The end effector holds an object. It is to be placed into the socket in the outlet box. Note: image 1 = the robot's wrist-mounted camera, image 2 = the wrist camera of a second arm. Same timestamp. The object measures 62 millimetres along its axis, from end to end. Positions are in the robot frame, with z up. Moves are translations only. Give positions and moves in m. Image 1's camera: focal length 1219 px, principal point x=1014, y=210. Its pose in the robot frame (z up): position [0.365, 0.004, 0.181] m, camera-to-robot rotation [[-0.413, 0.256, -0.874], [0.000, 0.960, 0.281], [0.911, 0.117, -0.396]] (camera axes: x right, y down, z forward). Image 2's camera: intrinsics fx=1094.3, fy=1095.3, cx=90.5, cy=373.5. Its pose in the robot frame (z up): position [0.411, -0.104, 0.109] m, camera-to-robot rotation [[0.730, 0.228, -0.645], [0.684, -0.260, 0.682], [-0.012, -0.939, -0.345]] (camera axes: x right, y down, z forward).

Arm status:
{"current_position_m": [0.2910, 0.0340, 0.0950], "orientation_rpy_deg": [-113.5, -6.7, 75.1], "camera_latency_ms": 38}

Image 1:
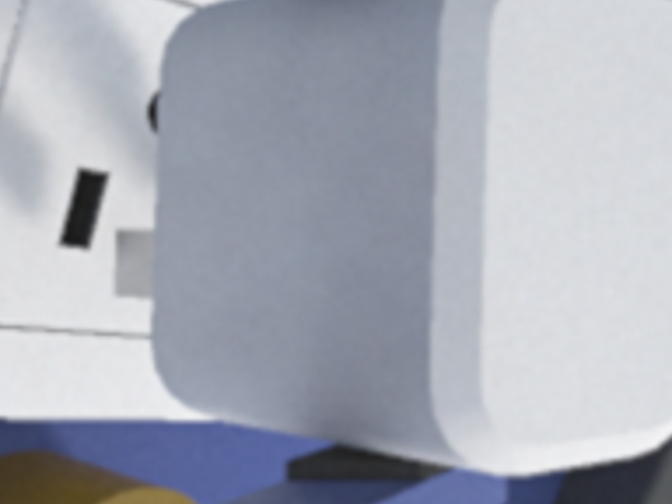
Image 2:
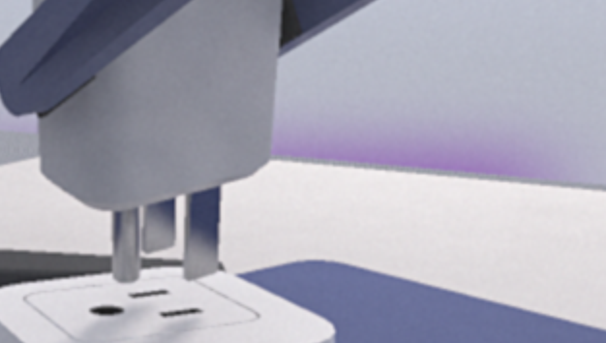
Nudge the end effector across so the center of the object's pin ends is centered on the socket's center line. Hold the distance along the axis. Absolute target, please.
[0.2900, 0.0308, 0.0950]
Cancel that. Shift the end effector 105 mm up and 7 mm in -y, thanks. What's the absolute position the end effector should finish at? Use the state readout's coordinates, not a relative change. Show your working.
Now at [0.2910, 0.0340, 0.0950]
Move by [0.0000, -0.0070, 0.1050]
x: 0.2910 + 0.0000 = 0.2910
y: 0.0340 - 0.0070 = 0.0270
z: 0.0950 + 0.1050 = 0.2000
Answer: [0.2910, 0.0270, 0.2000]
